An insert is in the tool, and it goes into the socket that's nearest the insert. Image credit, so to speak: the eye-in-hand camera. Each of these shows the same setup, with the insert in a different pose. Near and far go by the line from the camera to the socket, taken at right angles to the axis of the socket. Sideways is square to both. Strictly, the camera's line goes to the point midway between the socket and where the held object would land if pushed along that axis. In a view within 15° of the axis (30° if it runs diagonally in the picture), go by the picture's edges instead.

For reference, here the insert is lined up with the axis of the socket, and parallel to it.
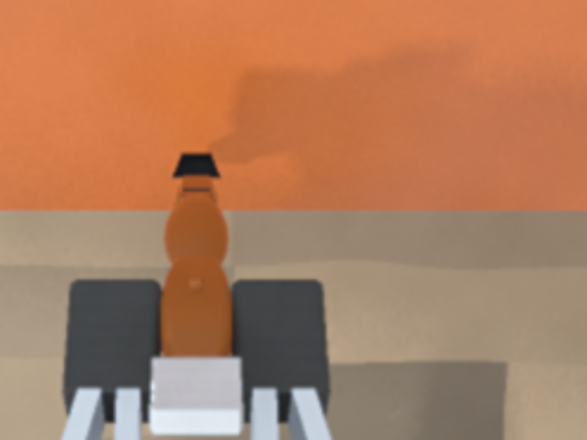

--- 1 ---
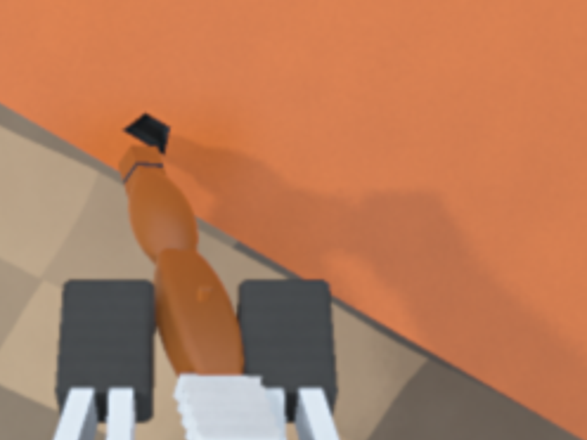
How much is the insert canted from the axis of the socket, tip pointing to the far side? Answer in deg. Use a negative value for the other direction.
-18

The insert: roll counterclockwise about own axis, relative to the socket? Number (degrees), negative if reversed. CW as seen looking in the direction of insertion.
22

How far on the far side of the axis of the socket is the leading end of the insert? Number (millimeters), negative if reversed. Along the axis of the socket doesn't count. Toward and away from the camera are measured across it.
1

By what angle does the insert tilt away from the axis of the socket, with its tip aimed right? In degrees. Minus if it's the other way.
-4
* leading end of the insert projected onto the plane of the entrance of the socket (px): [138, 142]
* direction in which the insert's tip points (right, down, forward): [-0.22, -0.59, 0.78]

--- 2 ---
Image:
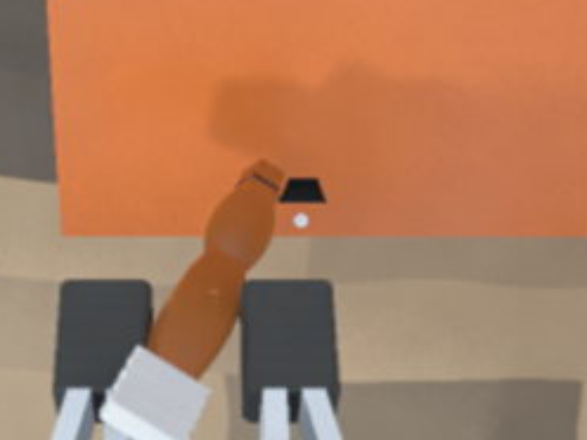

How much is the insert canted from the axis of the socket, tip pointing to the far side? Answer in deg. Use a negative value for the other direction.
-2

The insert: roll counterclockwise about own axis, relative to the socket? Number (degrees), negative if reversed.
-29

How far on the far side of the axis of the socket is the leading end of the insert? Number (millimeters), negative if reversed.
-7

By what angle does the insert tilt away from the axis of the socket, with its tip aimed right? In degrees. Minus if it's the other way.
17
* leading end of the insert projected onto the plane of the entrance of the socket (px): [266, 156]
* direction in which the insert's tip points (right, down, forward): [0.28, -0.52, 0.81]

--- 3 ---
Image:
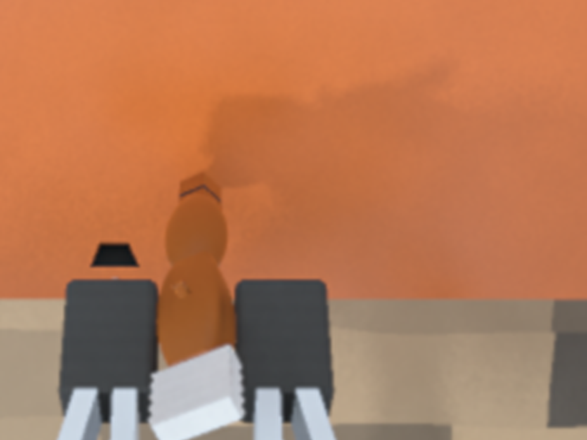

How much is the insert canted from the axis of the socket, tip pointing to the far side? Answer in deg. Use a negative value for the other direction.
0

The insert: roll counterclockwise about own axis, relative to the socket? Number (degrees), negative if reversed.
25

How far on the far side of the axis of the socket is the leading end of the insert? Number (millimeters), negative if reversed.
-13

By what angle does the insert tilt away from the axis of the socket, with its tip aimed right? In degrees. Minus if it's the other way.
0
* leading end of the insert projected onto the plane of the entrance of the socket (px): [196, 185]
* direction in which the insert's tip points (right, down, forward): [0.00, -0.46, 0.89]

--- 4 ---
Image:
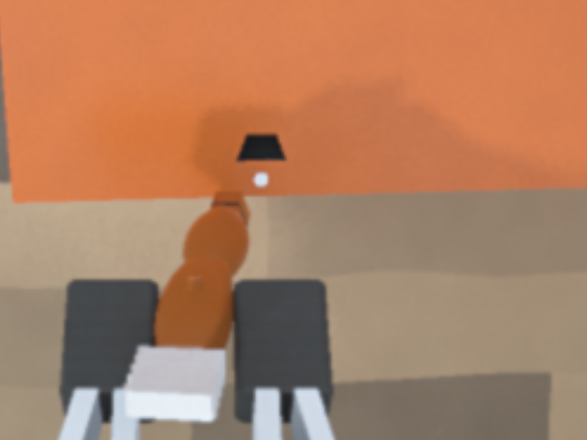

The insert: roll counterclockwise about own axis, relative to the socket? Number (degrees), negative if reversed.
1

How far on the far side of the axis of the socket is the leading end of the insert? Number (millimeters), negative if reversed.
6

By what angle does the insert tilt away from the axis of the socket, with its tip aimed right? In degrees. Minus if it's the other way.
10
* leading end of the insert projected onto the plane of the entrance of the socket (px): [227, 195]
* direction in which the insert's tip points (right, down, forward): [0.13, -0.39, 0.91]

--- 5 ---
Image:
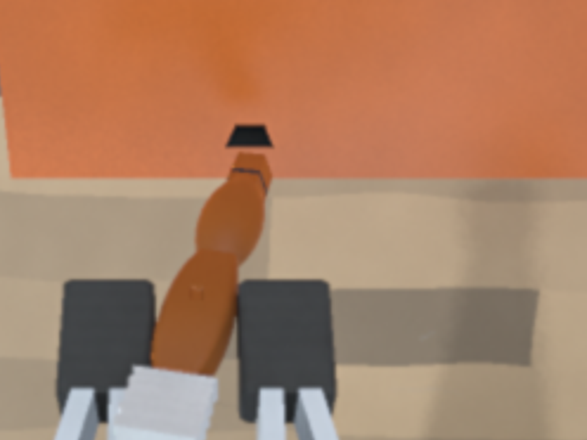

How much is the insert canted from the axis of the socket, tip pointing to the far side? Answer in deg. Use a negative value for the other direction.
2

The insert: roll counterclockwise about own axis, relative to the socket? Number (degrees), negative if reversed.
0

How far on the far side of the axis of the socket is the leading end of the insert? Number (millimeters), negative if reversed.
-1

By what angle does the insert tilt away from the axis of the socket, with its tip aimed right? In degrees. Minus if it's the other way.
12
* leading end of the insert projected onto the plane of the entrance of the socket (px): [249, 128]
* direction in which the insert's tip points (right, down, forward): [0.22, -0.56, 0.80]

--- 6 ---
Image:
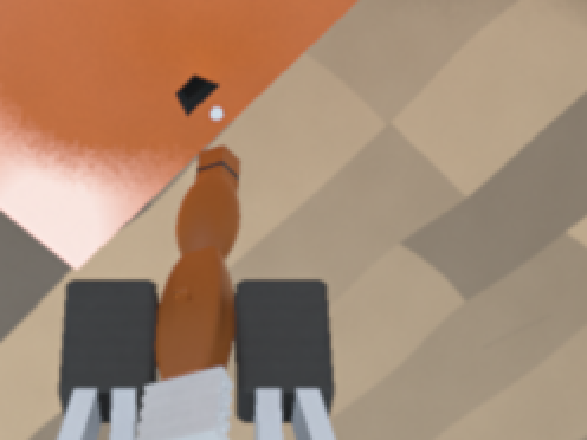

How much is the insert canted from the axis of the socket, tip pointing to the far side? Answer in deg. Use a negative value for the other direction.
-8

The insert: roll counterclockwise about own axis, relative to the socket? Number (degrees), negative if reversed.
-24

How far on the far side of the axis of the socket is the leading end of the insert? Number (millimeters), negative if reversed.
3

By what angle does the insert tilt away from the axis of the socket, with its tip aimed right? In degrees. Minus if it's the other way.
5
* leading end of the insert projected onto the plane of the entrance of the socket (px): [214, 109]
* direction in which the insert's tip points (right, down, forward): [0.08, -0.59, 0.80]

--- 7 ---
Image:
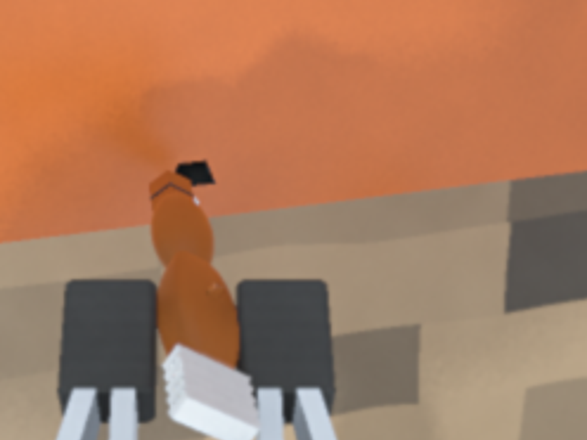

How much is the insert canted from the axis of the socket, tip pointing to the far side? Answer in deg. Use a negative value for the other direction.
5

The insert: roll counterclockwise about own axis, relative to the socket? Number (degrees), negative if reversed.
-32

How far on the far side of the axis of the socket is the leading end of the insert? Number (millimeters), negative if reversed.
-3

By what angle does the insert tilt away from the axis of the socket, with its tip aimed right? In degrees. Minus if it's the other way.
8
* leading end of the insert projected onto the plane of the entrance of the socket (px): [165, 170]
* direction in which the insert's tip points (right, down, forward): [-0.10, -0.47, 0.88]
